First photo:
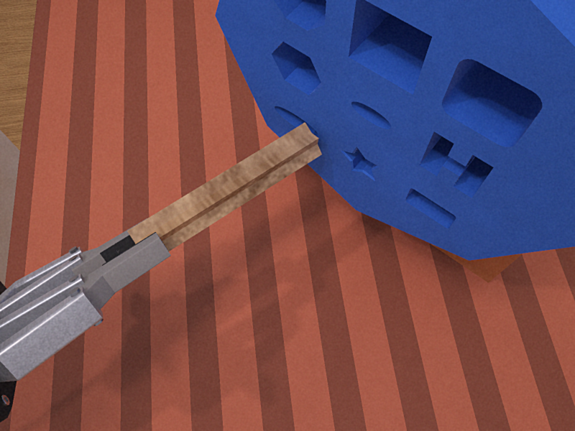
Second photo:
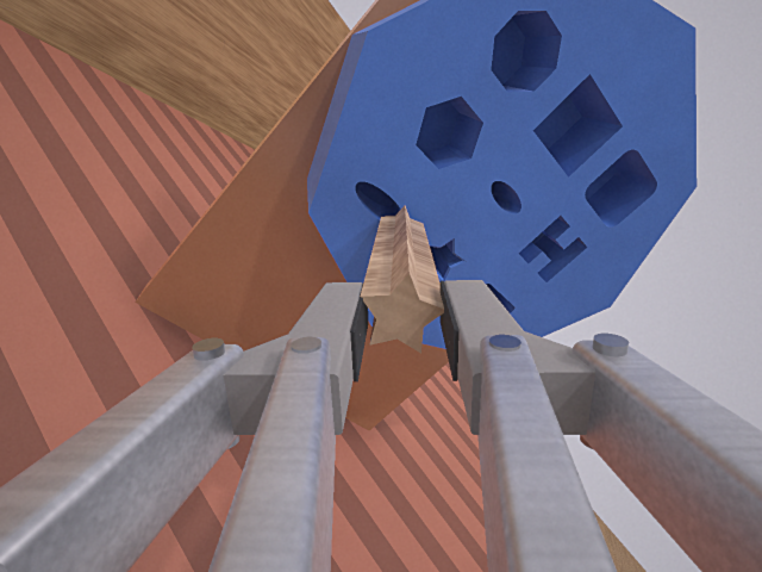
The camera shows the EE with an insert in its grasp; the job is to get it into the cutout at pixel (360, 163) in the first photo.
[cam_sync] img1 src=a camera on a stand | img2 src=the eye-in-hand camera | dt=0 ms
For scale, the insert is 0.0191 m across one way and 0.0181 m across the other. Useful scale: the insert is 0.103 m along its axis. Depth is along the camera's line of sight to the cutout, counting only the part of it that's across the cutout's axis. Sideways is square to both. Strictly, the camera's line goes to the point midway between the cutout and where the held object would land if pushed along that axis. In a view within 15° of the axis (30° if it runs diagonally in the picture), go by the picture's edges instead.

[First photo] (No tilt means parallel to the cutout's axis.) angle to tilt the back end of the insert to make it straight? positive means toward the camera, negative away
+5°
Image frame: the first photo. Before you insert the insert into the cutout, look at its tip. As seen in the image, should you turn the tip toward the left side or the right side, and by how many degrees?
The left side, 15 degrees
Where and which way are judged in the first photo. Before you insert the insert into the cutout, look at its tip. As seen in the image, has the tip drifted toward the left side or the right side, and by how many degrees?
The right side, 15 degrees
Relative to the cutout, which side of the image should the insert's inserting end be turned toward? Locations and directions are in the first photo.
Left
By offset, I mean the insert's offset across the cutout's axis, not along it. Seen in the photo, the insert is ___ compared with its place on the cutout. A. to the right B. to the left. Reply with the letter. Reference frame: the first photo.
B
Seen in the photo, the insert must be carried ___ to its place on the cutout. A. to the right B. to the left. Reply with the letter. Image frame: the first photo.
A
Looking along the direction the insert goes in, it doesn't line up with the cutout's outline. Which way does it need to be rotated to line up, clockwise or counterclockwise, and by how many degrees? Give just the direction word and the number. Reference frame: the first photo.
clockwise 17
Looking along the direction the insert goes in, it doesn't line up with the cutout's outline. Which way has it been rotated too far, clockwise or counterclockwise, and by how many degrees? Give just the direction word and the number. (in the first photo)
counterclockwise 17
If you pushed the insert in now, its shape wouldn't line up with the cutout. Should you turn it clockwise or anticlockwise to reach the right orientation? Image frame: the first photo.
Turn it clockwise.
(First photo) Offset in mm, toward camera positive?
-9 mm
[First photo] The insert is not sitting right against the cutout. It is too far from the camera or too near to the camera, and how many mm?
Too far from the camera, by 9 mm.
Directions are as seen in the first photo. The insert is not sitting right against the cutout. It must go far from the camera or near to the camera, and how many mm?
Near to the camera, by 9 mm.
